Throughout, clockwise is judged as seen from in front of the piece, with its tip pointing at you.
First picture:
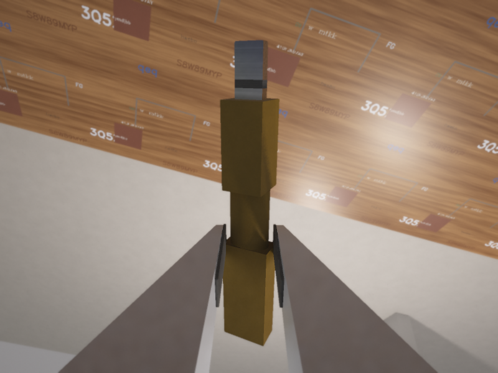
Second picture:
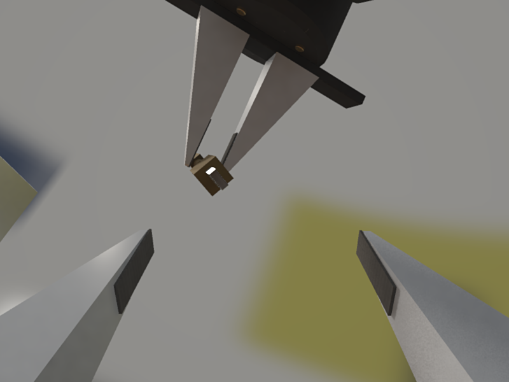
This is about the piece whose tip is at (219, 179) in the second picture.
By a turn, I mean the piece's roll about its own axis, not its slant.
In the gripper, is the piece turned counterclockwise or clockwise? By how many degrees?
25 deg clockwise
